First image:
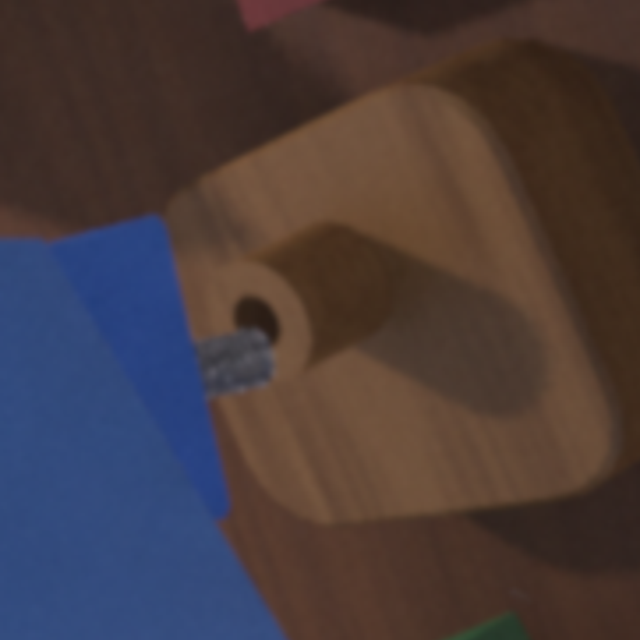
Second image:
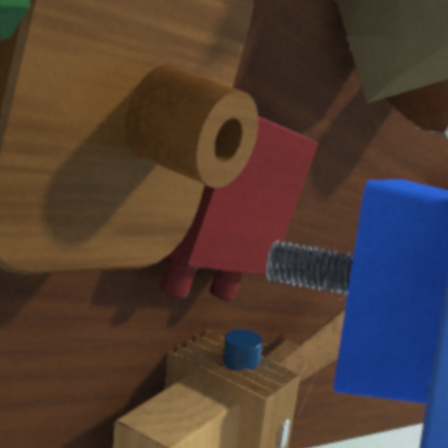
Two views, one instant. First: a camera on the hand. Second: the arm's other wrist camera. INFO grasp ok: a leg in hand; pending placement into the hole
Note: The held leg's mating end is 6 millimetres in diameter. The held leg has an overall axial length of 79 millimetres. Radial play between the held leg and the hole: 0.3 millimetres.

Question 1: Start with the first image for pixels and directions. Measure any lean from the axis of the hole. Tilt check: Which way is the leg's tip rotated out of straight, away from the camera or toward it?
The tip is rotated 8° toward the camera.
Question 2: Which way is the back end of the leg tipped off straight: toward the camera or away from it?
The back end is tipped away from the camera.
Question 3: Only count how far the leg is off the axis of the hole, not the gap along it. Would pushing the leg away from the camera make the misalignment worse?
No
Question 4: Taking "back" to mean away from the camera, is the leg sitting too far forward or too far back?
too far forward
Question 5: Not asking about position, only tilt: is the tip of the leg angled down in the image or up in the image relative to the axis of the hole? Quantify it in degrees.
down, 14 deg
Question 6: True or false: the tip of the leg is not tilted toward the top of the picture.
True
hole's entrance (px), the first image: (256, 322)
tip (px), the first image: (258, 357)
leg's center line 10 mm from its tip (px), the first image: (166, 376)
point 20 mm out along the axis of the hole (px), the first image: (122, 391)
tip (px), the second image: (272, 260)
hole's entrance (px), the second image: (228, 140)
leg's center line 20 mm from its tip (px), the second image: (409, 285)
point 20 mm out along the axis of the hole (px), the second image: (344, 185)
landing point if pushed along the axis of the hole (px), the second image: (196, 227)
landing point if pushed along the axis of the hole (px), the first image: (353, 308)
